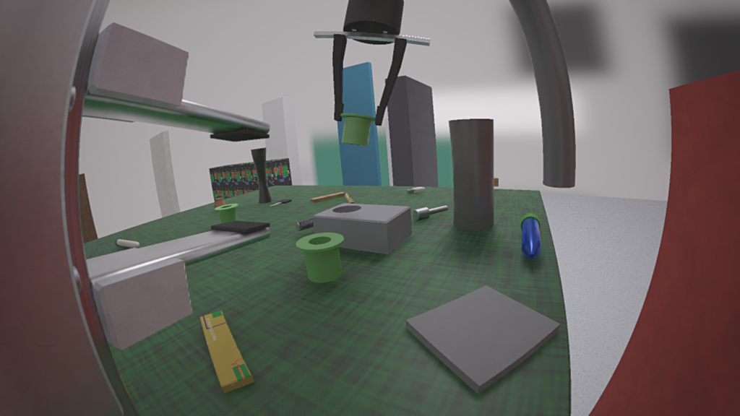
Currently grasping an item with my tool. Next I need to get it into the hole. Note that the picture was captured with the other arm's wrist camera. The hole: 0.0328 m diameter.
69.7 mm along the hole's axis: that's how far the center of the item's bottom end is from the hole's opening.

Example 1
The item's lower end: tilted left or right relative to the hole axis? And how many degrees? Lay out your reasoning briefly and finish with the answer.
Lower end at (354, 144)
30 mm back along its center line: (358, 117)
If it were straight, that would be at (352, 116)
The difference has a component of 6.2 px right
At about 0.93 px/mm, that's 6.2 / 0.93 = 6.7 mm
Its top leans asin(6.7 / 30) = 13° that way, so its lower end points left
=> Left, 13°
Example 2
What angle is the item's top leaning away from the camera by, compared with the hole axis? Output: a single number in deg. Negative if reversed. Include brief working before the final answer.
If it were straight, the item would be seen about 89° from end-on
It's seen about 92° from end-on
Its top leans 92 - 89 = 3° away from the camera, so its lower end points toward the camera
=> 3
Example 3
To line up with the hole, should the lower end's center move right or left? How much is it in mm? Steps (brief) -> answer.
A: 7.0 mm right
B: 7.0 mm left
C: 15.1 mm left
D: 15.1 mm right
Lower end at (354, 144), hole at (346, 208)
Gap along the axis ≈ 69.7 mm
Pushed straight in, it lands at (360, 207)
Its miss has a component of 13.6 px right
Scale that way ≈ 0.9 px/mm
Offset = 13.6 / 0.9 = 15.1 mm
=> C
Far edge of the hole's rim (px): (346, 205)
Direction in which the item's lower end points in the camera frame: [-0.14, 0.98, 0.18]
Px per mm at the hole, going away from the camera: 0.2
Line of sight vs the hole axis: 77°
